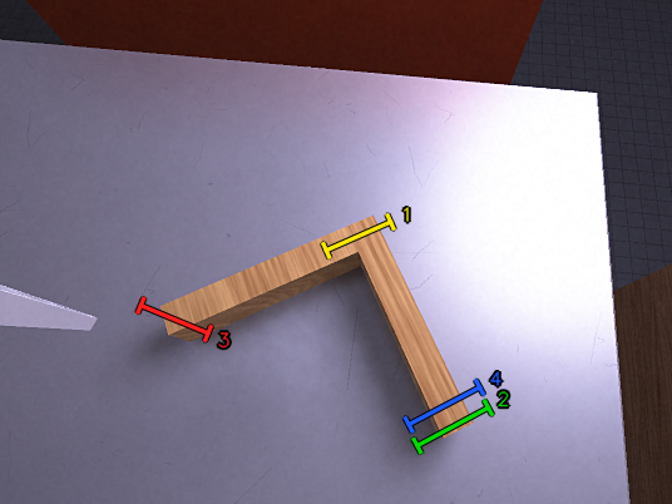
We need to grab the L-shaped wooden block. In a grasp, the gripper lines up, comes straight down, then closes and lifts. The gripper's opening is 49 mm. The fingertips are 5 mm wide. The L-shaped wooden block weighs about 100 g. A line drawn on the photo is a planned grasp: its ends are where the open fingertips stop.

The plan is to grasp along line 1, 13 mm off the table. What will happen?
A finger hits the L-shaped wooden block on the way in.
